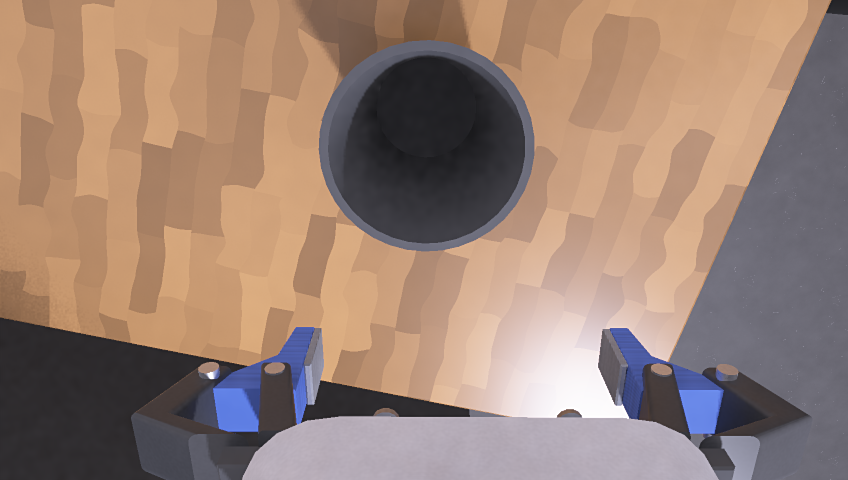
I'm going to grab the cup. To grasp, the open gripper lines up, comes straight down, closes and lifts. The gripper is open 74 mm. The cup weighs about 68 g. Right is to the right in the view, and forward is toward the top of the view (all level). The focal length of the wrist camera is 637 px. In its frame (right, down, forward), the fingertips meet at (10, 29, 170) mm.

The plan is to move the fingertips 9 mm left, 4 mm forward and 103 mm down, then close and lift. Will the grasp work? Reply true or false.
false
